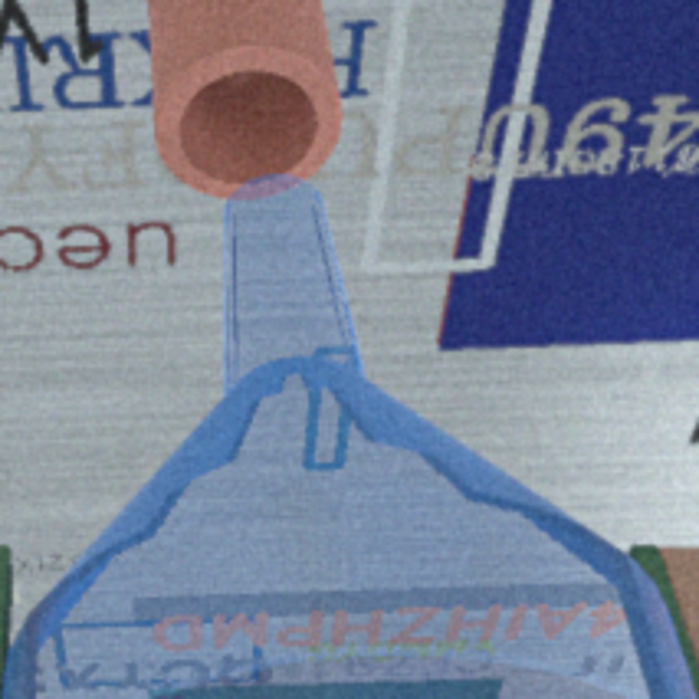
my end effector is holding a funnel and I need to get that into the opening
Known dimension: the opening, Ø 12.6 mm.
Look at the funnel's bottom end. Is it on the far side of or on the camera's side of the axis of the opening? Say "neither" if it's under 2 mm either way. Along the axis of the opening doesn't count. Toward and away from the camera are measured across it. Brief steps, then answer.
Leading end at (273, 214), opening at (248, 129)
Gap along the axis ≈ 10.3 mm
Pushed straight in, it lands at (264, 141)
Its miss has a component of 13.7 px away from the camera
Scale that way ≈ 8.89 px/mm
Offset = 13.7 / 8.89 = 1.5 mm
=> neither
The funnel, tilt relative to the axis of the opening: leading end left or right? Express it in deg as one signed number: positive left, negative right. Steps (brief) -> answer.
Leading end at (273, 214)
30 mm back along its center line: (305, 479)
If it were straight, that would be at (307, 487)
The difference has a component of 1.2 px left
At about 13.99 px/mm, that's 1.2 / 13.99 = 0.1 mm
Its back end leans asin(0.1 / 30) = 0° that way
=> 0
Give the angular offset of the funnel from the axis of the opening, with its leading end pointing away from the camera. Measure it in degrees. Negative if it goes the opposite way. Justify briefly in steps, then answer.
If it were straight, the funnel would be seen about 41° from end-on
It's seen about 39° from end-on
Its back end leans 41 - 39 = 2° towards the camera, so its leading end points away from the camera
=> 2
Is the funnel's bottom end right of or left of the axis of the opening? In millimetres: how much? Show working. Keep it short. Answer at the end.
Leading end at (273, 214), opening at (248, 129)
Gap along the axis ≈ 10.3 mm
Pushed straight in, it lands at (264, 141)
Its miss has a component of 15.1 px right
Scale that way ≈ 11.07 px/mm
Offset = 15.1 / 11.07 = 1.4 mm
=> Right, 1.4 mm
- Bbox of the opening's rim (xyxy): [179, 70, 317, 184]
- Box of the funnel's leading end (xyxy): [223, 173, 324, 253]
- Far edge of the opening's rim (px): (254, 183)
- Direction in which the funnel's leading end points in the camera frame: [0.00, -0.75, 0.67]
